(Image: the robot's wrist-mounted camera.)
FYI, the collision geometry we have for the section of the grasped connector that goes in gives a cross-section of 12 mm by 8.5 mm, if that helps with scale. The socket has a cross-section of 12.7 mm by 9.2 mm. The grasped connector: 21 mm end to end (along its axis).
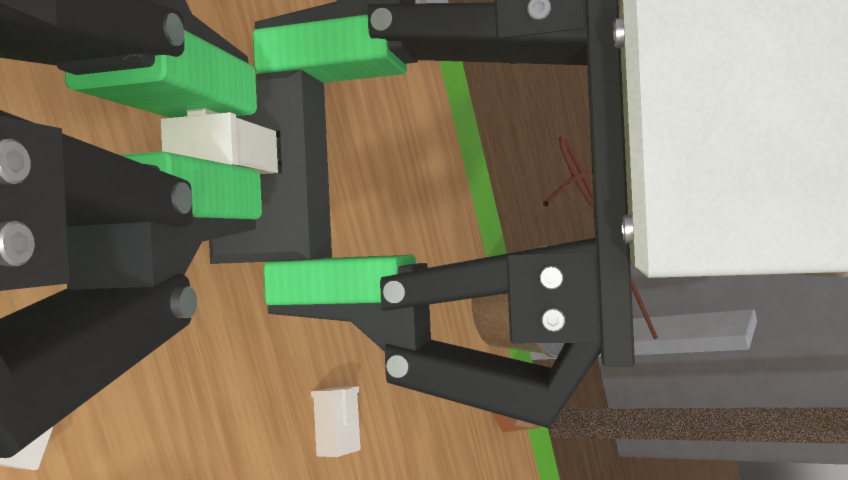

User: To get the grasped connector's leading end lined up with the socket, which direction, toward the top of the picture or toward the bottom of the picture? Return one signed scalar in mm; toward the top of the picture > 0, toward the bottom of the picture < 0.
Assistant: 0.3

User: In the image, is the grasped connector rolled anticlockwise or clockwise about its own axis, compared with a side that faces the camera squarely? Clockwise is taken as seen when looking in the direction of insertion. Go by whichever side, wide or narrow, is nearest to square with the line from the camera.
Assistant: Anticlockwise

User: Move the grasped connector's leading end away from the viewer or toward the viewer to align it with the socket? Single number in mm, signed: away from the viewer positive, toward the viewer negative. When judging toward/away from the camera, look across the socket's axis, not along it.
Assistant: 2.1

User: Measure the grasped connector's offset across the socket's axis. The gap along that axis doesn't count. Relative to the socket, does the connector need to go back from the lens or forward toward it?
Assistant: Back from the lens, 2.1 mm.

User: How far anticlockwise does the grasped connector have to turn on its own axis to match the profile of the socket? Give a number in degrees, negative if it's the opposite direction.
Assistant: 0

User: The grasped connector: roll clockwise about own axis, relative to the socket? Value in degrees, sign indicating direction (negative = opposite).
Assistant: 0

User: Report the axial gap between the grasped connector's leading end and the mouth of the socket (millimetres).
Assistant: 5.4 mm

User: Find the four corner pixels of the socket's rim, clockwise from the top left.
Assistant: (225, 134), (280, 130), (282, 173), (227, 177)

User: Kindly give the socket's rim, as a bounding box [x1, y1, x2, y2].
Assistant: [225, 130, 282, 177]

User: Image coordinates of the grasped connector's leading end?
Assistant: (250, 154)

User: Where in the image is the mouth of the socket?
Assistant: (253, 153)

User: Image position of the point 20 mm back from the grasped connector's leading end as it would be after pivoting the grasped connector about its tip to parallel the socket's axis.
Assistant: (198, 141)

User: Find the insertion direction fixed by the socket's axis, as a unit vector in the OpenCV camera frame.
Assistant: [0.20, -0.01, 0.98]

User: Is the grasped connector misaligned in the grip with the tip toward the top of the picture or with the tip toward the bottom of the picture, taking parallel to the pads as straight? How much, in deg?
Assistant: 0°

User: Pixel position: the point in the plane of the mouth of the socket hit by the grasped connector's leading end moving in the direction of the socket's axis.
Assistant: (262, 157)
